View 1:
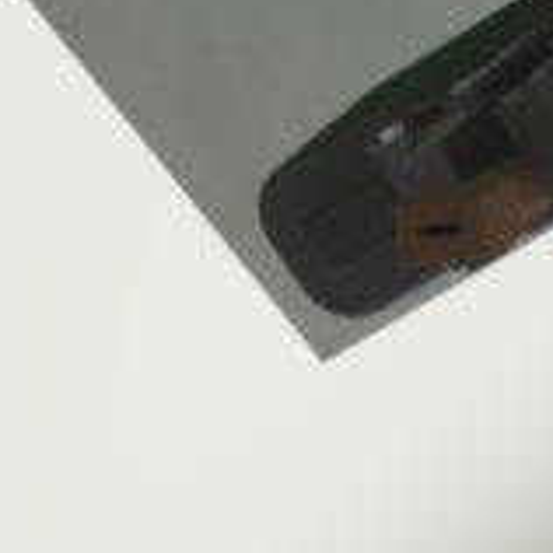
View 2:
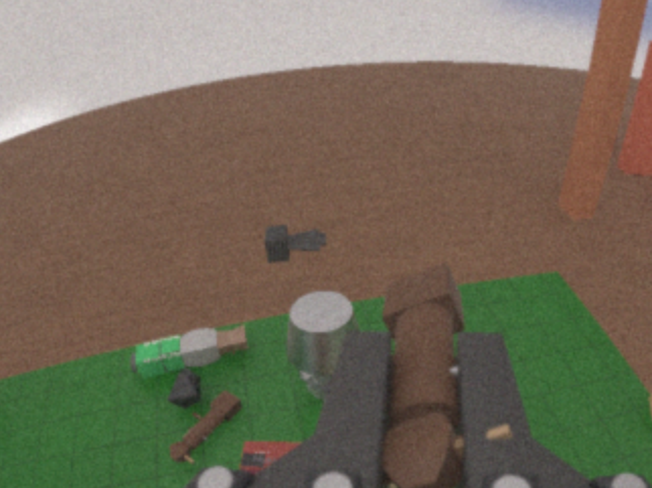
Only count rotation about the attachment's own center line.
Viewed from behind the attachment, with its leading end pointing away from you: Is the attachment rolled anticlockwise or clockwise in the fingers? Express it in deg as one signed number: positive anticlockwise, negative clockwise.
23
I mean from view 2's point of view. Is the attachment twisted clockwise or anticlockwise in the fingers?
Anticlockwise
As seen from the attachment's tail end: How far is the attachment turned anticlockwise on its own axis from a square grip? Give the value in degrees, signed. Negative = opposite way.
23
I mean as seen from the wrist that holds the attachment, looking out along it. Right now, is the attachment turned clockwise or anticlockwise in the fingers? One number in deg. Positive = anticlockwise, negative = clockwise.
23
